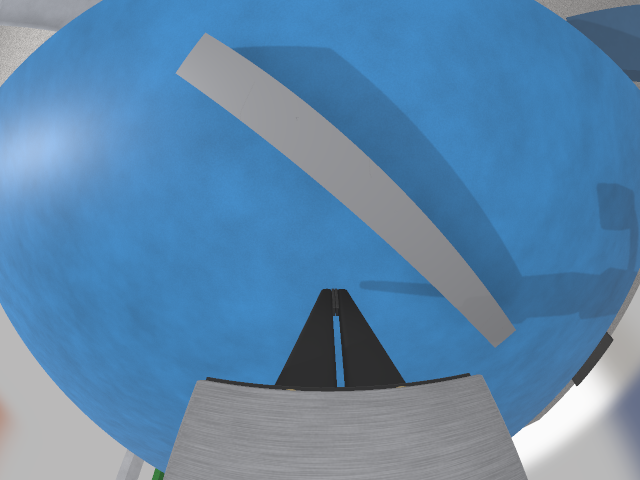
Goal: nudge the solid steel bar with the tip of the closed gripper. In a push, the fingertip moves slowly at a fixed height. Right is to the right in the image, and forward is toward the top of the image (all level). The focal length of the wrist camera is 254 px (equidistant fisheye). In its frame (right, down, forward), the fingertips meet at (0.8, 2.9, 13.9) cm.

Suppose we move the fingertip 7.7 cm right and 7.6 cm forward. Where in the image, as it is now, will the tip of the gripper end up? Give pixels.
(484, 162)

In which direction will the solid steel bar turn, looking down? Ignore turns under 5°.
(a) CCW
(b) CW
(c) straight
a

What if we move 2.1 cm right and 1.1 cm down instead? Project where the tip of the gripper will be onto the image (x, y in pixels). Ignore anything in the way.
(368, 281)

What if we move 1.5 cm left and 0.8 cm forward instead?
(306, 280)

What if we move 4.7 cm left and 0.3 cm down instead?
(252, 288)
